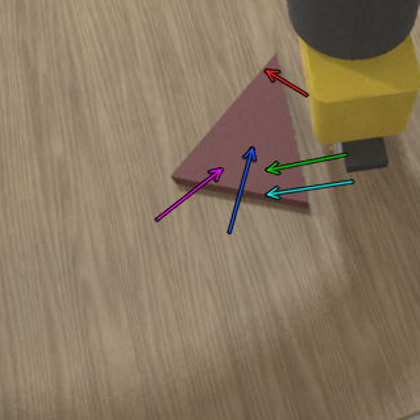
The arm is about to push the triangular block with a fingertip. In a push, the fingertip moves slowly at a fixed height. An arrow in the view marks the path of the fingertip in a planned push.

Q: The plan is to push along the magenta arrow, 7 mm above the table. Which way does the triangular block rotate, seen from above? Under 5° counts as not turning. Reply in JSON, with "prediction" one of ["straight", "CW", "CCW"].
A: {"prediction": "CW"}
